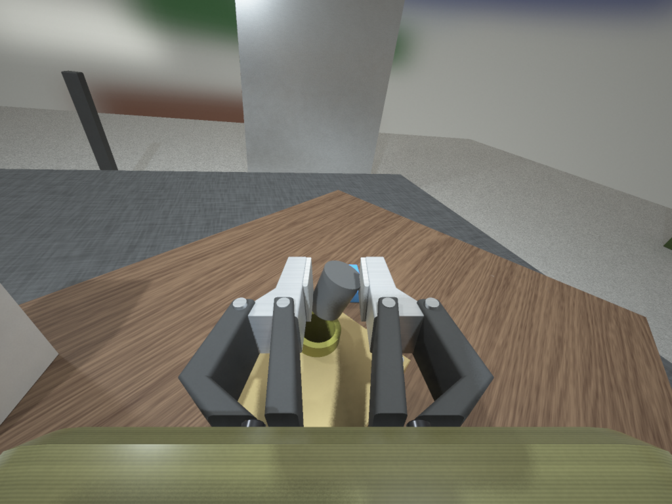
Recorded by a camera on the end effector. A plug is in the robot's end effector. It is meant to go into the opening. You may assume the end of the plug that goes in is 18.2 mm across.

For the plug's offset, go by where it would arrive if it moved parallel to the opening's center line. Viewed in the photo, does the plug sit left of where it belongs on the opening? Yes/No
No
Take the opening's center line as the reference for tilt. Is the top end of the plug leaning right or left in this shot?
Right.
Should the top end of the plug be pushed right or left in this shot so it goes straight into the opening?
Left.
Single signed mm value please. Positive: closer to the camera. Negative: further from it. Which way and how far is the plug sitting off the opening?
-1.4
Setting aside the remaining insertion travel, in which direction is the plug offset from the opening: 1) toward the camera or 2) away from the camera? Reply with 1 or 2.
2
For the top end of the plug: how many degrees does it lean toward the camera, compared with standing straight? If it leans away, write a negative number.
-3°
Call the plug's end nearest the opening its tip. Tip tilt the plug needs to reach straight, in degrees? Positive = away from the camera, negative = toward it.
+3°
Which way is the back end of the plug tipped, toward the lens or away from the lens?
Away from the lens
